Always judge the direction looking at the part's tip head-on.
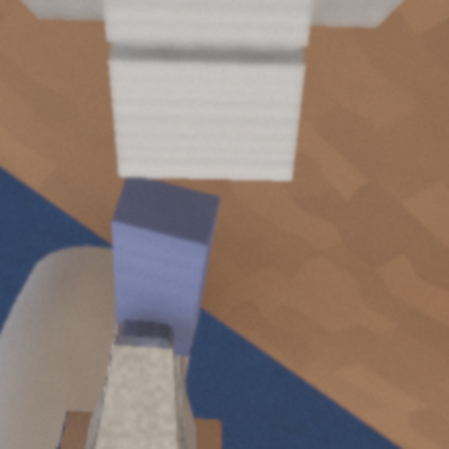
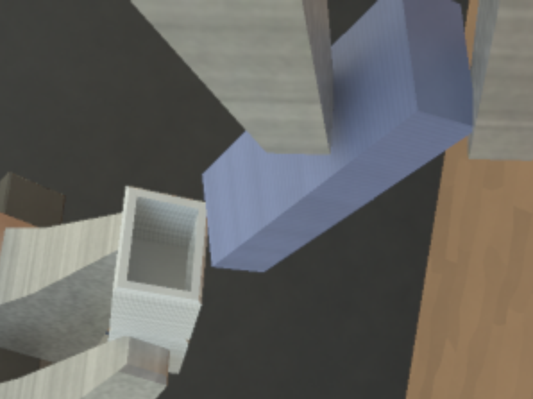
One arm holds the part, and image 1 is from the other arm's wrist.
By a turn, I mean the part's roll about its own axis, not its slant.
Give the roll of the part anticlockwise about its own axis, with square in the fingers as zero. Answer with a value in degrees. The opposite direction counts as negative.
-11
